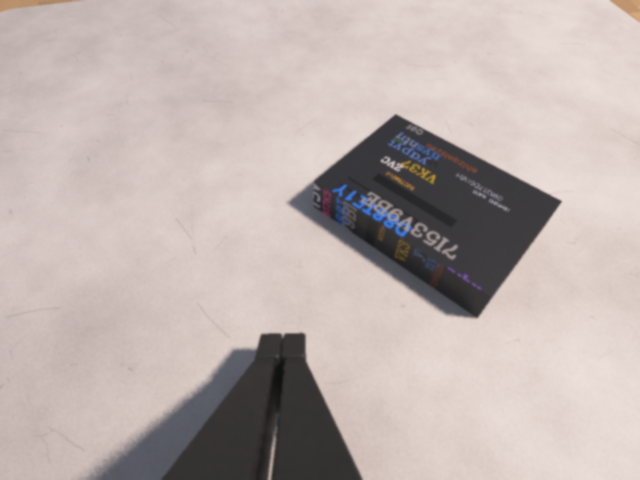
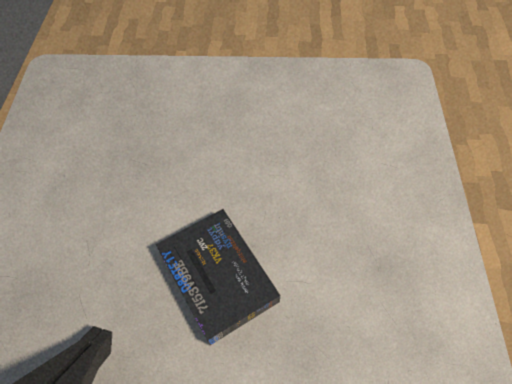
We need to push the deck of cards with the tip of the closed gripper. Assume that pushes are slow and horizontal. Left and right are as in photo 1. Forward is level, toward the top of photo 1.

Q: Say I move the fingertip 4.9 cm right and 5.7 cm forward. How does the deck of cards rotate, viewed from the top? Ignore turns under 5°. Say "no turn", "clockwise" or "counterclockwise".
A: no turn
